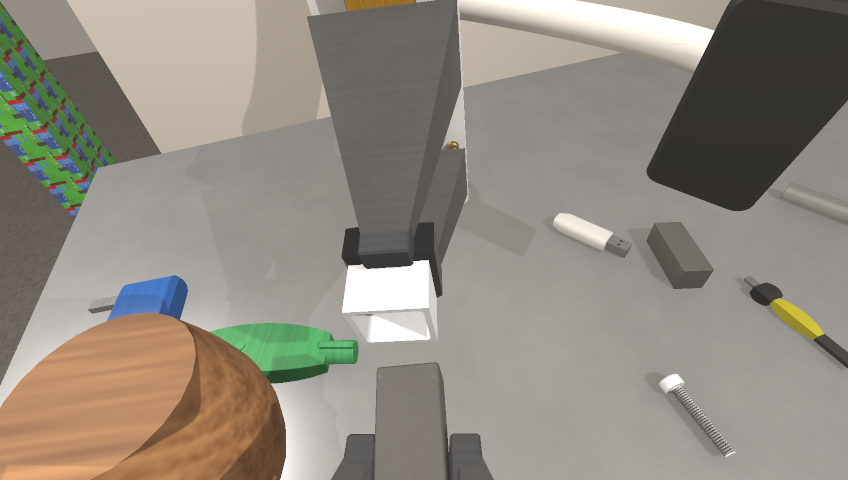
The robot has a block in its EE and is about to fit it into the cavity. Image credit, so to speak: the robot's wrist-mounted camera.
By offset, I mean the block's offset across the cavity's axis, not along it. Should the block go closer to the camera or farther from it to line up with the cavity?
Closer
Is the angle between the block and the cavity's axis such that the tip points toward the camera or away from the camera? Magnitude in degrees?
Away, 1°
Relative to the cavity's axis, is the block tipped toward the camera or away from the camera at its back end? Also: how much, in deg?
Toward, 1°
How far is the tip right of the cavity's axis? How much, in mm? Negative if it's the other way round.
5.1
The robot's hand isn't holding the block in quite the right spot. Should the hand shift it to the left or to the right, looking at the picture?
It should shift it to the left.
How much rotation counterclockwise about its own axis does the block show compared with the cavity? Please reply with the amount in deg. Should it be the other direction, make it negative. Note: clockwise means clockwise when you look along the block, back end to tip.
0
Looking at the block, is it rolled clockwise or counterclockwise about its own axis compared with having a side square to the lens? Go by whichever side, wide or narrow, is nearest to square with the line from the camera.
Counterclockwise
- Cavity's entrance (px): (393, 328)
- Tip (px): (411, 374)
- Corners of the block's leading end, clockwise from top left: (378, 367), (436, 362), (442, 380), (389, 384)
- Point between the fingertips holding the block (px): (414, 444)
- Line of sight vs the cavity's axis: 67°
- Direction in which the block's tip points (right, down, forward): [-0.05, -0.80, 0.60]
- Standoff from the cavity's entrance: 5.6 mm
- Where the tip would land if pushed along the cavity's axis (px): (412, 353)
